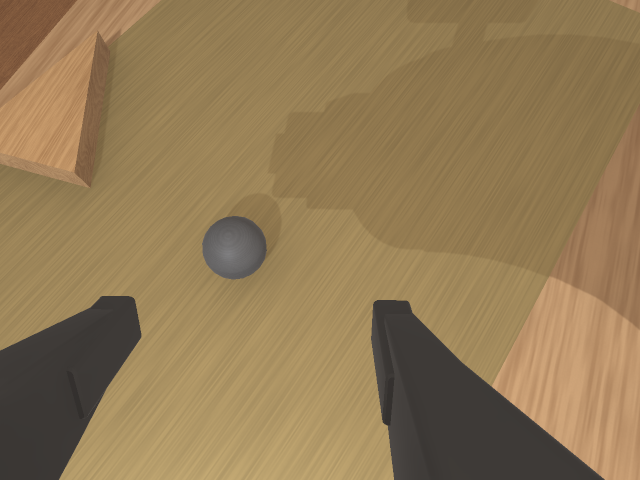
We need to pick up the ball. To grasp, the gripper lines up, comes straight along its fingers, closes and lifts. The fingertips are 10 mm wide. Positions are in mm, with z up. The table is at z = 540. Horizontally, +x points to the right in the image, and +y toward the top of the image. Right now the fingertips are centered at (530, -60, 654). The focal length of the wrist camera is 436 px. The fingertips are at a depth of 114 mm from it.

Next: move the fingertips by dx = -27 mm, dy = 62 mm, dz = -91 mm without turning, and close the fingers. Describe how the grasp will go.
It's held firmly, and lifts cleanly.

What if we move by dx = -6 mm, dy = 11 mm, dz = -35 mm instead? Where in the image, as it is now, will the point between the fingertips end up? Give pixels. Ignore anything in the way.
(254, 308)

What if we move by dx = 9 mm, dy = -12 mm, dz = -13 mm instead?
(291, 371)
